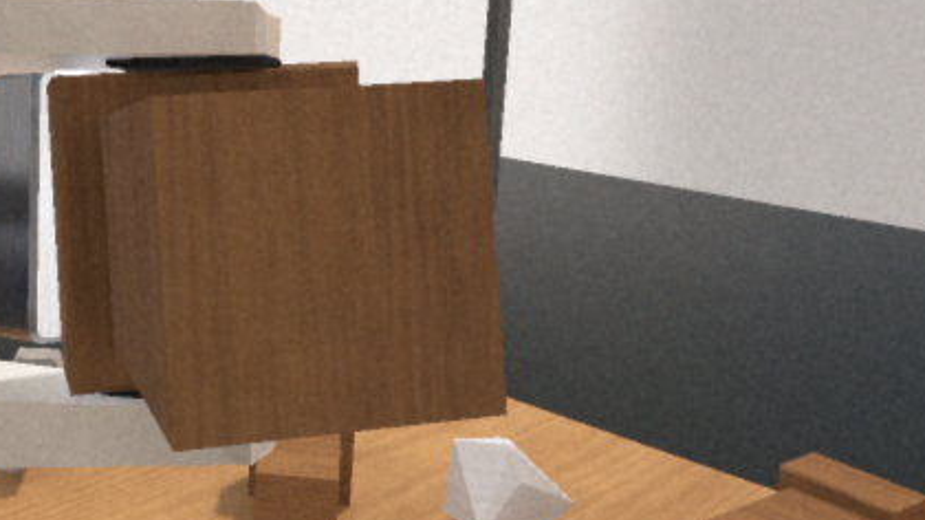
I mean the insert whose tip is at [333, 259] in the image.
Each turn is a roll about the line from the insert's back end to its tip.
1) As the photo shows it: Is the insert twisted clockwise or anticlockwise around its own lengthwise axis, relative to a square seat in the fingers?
anticlockwise
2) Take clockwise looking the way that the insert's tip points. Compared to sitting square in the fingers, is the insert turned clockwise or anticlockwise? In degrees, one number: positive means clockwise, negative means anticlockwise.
4.5
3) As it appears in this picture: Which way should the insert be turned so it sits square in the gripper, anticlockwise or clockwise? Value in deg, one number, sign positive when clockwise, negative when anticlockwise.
4.5
